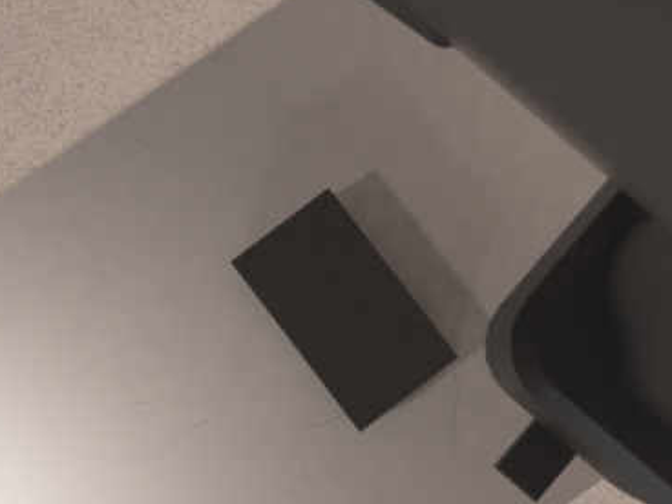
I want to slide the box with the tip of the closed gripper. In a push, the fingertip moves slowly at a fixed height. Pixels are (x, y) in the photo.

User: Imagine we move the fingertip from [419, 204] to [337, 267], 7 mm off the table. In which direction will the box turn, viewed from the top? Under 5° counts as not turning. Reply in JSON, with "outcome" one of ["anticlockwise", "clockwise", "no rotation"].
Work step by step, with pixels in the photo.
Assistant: In the photo, it goes mostly left.
The center of mass is at [344, 310].
The push's line passes above the center of mass.
Pushing left, above the center of mass, turns it counterclockwise.
Answer: {"outcome": "anticlockwise"}
